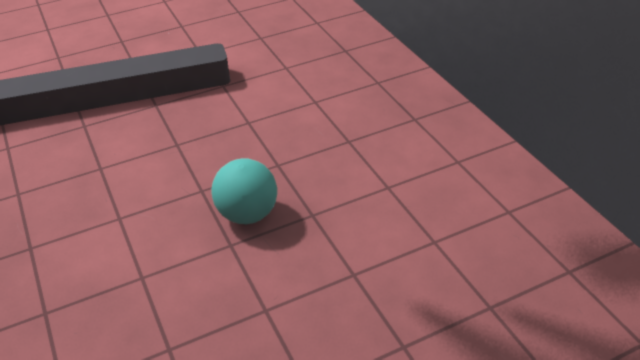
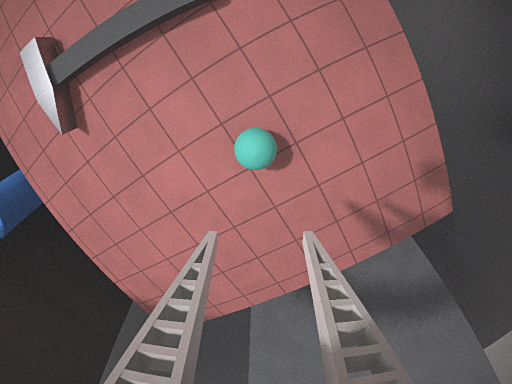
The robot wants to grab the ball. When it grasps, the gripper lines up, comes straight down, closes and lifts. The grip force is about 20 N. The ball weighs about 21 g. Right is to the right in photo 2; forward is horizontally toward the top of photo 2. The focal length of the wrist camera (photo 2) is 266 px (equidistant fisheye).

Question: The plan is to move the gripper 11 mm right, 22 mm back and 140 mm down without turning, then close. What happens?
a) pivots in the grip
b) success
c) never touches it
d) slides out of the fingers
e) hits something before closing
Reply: e

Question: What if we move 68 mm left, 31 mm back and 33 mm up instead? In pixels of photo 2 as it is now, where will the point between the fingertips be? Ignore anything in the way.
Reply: (116, 322)

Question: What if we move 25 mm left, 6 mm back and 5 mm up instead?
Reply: (206, 254)

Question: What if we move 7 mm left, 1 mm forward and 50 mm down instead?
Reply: (249, 187)

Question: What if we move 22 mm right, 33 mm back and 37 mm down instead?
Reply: (295, 244)
